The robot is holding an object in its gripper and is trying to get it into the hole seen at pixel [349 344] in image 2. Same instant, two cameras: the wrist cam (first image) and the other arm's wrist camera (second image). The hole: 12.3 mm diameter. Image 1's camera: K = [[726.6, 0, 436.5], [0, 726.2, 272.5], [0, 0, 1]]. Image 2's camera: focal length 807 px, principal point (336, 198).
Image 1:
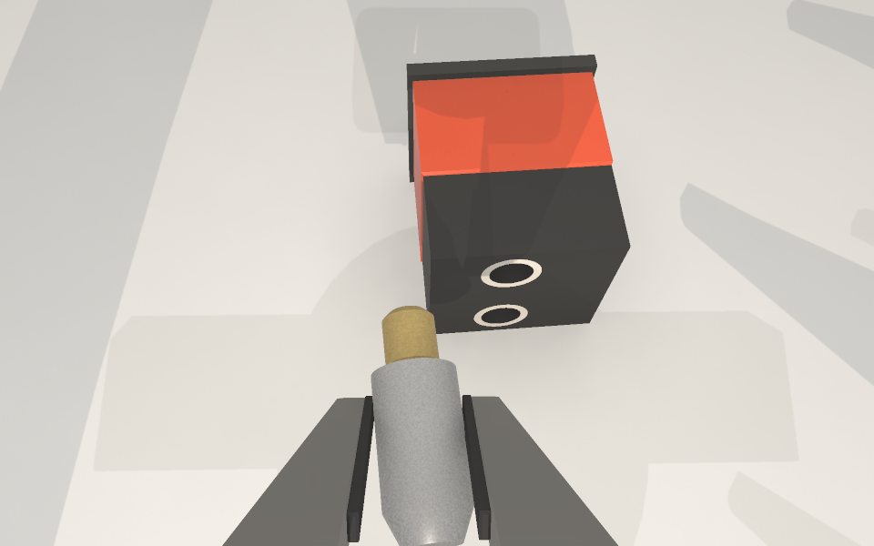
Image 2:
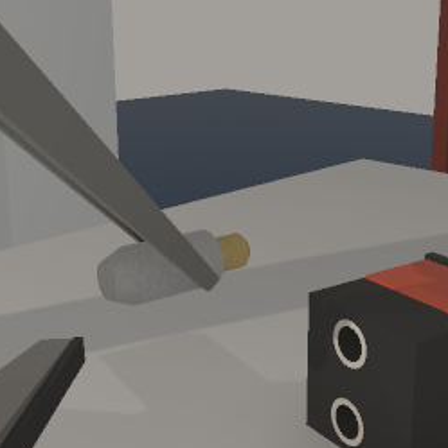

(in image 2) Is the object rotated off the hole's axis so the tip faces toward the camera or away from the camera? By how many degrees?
away, 2°
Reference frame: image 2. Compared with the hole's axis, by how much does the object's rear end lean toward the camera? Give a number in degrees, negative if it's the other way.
2
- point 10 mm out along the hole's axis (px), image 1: (516, 306)
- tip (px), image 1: (407, 313)
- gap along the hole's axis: 22.6 mm
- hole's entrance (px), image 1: (511, 273)
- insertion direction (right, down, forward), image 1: [-0.08, -0.89, 0.45]
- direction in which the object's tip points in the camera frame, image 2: [0.74, -0.15, 0.65]
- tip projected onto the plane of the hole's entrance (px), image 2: (296, 237)
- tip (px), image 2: (242, 249)
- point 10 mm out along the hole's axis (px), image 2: (326, 351)
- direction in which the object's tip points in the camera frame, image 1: [-0.12, -0.89, 0.45]
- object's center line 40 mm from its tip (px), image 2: (134, 274)
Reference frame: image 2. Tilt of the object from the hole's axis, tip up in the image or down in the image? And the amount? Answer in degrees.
up, 1°
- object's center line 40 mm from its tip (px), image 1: (427, 498)
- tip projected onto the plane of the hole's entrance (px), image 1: (400, 225)
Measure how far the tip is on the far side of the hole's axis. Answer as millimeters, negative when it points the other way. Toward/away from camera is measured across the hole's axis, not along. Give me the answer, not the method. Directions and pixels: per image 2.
13.2
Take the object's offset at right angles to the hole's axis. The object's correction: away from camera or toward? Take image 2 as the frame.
Toward the camera.
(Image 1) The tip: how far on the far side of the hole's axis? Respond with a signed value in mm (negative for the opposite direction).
-32.6
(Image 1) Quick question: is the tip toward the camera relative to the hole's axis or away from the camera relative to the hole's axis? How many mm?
toward, 32.6 mm
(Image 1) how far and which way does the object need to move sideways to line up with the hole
26.4 mm right
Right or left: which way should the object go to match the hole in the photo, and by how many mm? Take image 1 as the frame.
Right, 26.4 mm
